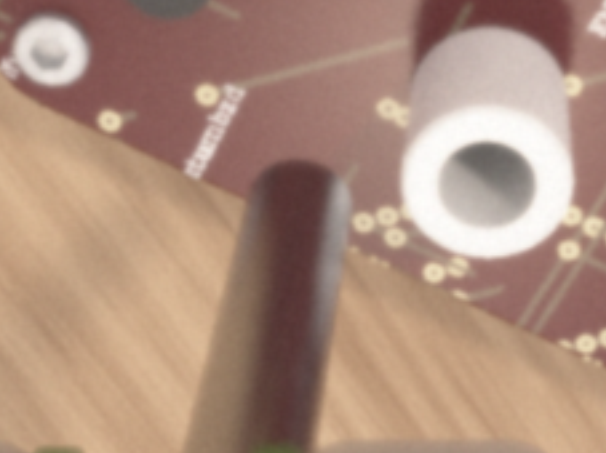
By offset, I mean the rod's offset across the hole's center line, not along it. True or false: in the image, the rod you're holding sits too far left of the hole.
True

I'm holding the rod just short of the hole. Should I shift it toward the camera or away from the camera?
I should shift it away from the camera.

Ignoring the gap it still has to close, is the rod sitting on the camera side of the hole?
Yes

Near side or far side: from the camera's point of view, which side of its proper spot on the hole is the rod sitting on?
Near side
